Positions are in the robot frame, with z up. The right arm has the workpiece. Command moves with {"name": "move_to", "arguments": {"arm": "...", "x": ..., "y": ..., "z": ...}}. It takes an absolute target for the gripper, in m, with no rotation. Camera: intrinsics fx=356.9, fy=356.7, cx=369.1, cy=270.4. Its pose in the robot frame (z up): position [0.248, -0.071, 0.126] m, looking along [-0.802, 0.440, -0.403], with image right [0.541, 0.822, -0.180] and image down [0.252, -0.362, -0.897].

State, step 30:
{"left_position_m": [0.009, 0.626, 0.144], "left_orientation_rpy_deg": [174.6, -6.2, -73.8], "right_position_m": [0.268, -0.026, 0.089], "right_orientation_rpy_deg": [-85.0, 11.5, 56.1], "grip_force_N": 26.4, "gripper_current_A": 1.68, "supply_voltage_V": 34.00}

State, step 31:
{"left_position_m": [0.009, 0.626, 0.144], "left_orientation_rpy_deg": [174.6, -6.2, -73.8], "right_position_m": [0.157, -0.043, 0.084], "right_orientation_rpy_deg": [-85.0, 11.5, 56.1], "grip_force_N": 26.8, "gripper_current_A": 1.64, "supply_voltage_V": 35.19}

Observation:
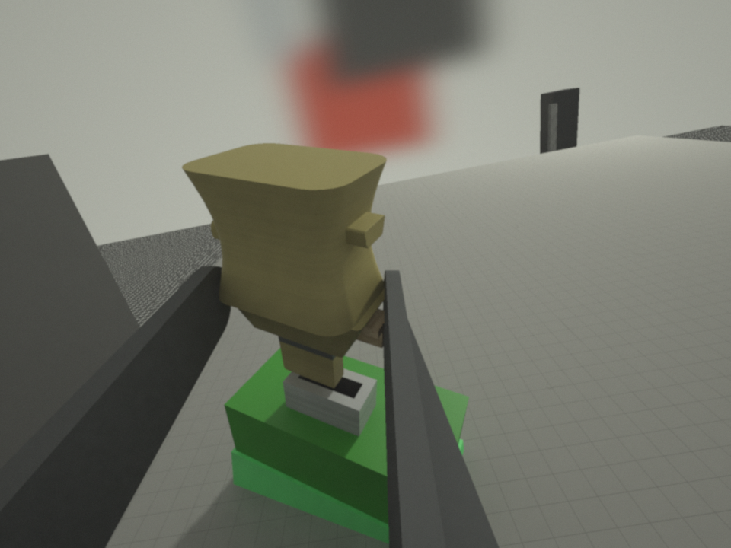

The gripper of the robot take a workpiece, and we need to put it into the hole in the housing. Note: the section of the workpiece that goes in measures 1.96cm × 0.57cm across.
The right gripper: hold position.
{"name": "move_to", "arguments": {"arm": "right", "x": 0.157, "y": -0.043, "z": 0.084}}
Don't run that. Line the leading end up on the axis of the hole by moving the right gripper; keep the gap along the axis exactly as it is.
{"name": "move_to", "arguments": {"arm": "right", "x": 0.163, "y": -0.040, "z": 0.083}}
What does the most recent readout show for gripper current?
1.64 A
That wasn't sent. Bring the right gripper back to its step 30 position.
{"name": "move_to", "arguments": {"arm": "right", "x": 0.268, "y": -0.026, "z": 0.089}}
